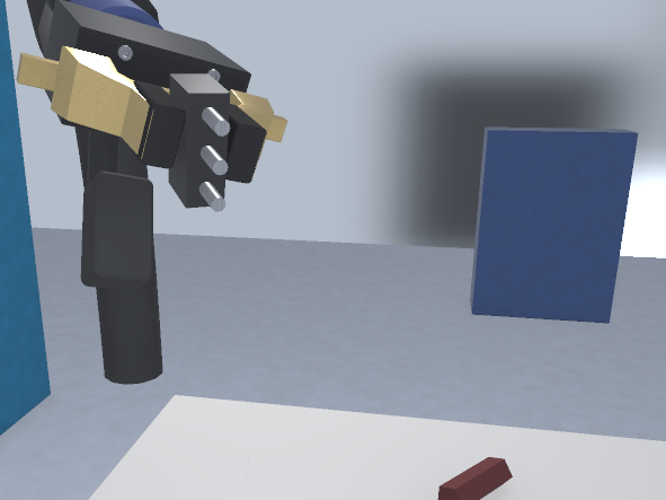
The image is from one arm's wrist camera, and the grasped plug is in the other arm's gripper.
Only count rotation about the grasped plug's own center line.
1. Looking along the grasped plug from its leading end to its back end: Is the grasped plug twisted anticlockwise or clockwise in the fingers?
Anticlockwise
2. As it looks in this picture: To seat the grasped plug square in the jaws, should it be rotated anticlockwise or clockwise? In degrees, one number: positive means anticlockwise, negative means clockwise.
-14.1
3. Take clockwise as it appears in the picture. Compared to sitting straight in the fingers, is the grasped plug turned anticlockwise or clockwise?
Anticlockwise
